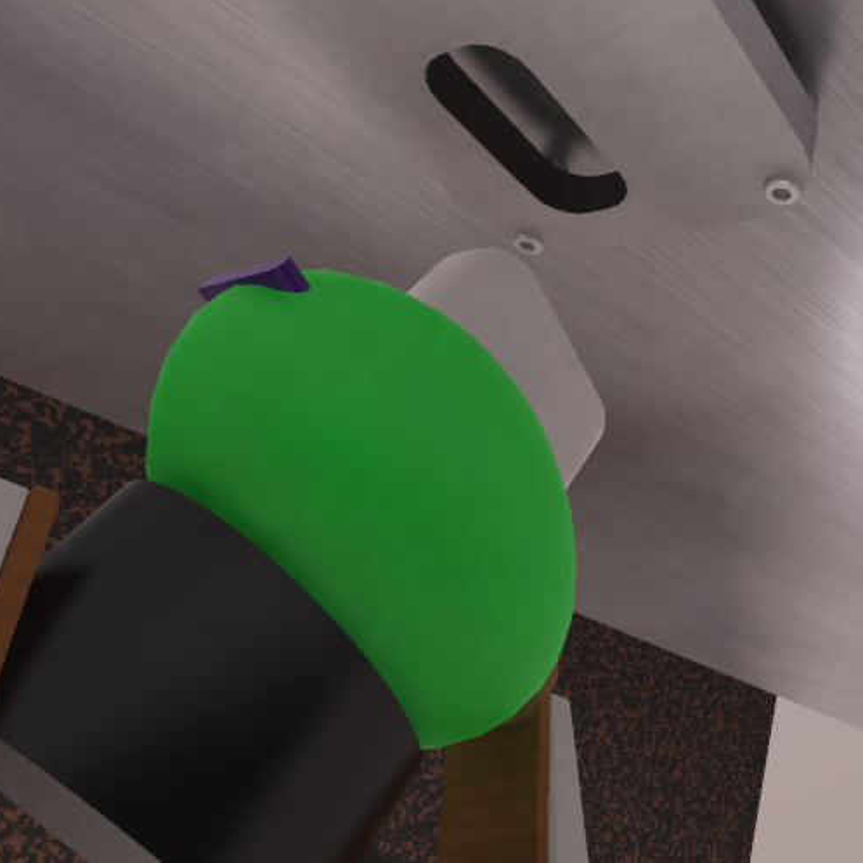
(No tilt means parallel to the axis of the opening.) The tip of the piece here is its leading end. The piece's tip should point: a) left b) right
a

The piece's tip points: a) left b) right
b

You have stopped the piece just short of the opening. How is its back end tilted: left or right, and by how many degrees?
Left, 17°

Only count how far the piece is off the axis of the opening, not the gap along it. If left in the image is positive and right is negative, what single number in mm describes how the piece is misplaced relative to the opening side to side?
-8.4 mm

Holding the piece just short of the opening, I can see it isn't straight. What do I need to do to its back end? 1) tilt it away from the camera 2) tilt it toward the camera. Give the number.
1

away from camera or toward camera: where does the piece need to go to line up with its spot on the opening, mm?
toward camera, 7.0 mm
